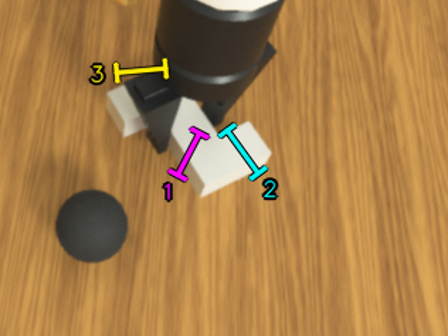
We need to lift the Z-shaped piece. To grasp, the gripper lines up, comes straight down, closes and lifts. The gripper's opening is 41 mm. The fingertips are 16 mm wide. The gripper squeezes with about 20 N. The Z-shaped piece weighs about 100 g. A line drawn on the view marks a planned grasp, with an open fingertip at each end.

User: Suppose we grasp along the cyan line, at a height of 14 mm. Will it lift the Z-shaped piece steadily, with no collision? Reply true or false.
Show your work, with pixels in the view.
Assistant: Open fingertips: (227, 130) and (258, 173)
Way in: clear.
The fingers overlap it by 10 mm from their tips.
Width at the pads: 29 mm
Once gripped, the pads press on it head-on.
Weight: about 100 g
Center of mass: (184, 129), 46 mm horizontally from the middle of where it's gripped
The pads can hold that.
Answer: true
